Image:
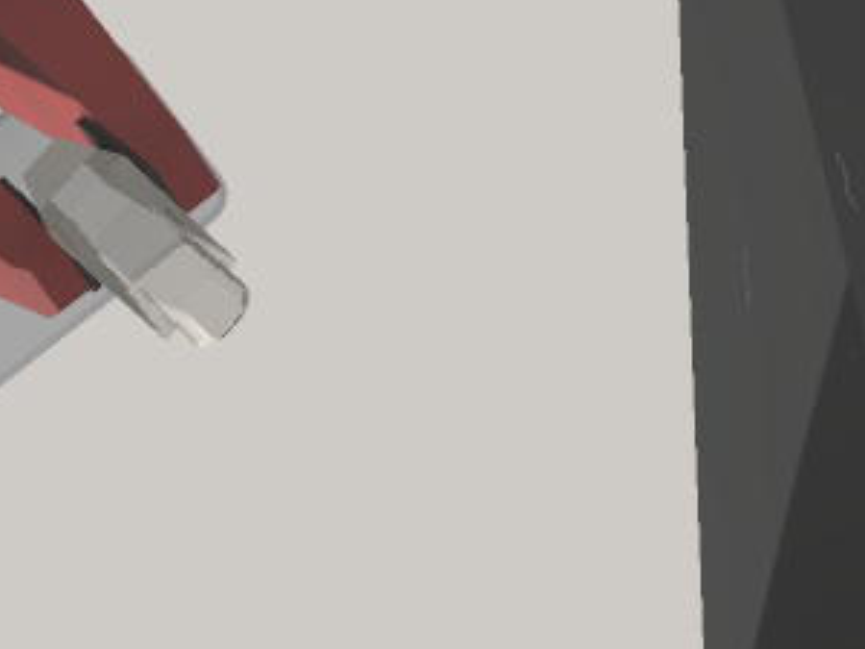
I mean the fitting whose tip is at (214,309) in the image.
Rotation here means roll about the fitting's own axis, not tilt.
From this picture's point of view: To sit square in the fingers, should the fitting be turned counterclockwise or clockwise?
Clockwise
